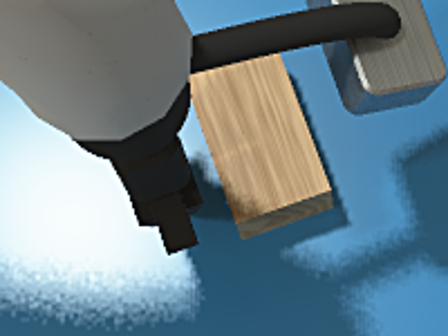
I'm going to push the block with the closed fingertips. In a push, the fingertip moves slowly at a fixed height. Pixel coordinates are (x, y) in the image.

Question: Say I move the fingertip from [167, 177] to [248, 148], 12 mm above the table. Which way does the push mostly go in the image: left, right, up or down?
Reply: right

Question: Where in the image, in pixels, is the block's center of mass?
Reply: [258, 142]

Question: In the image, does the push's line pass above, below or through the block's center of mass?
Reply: Through it

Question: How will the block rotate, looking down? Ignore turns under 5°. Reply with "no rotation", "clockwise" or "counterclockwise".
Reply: no rotation
